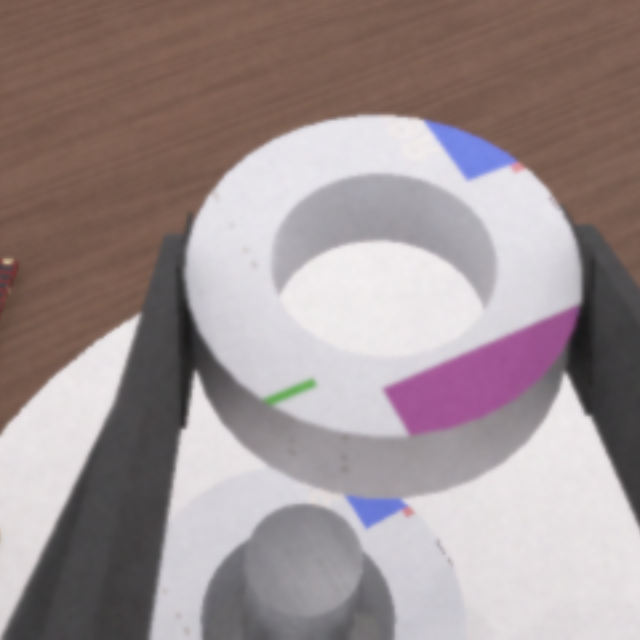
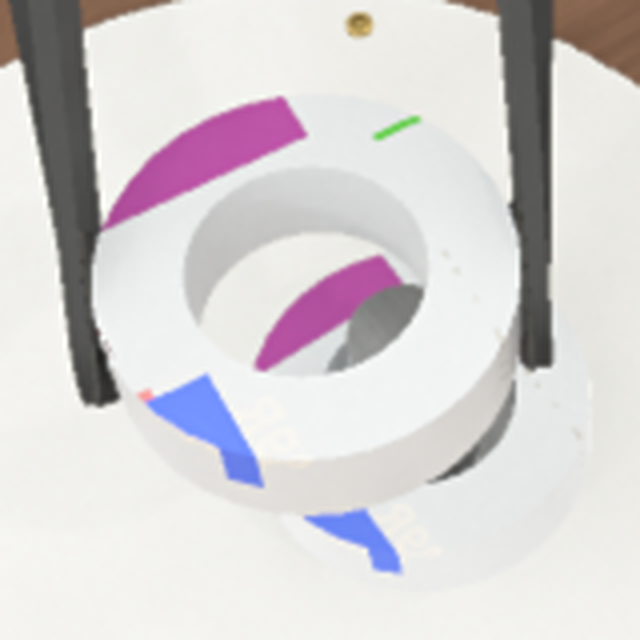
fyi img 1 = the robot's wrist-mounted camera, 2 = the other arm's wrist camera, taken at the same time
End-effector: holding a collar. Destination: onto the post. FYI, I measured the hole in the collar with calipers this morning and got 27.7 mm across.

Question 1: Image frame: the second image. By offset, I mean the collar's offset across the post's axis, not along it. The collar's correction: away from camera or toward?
Away from the camera.

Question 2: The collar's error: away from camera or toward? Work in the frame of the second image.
Toward the camera.

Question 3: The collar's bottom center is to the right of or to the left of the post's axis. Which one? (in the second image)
left

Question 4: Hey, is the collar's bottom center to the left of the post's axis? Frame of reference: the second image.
yes

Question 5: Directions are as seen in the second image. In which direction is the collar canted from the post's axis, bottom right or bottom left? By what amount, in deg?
2.9° left

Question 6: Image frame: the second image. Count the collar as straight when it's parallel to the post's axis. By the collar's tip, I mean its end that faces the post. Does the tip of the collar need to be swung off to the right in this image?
Yes.
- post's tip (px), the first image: (304, 558)
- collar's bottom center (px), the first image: (380, 326)
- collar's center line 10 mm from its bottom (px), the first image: (382, 278)
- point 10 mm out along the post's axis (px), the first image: (308, 520)
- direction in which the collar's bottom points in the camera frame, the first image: [-0.03, 0.74, 0.67]
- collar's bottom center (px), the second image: (316, 332)
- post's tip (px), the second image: (405, 336)
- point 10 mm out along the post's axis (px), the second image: (397, 297)
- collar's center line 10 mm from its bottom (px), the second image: (309, 287)
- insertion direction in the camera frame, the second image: [0.06, 0.42, 0.91]
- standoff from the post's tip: 30.2 mm
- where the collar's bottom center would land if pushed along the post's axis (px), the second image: (348, 447)
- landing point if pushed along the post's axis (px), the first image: (362, 453)
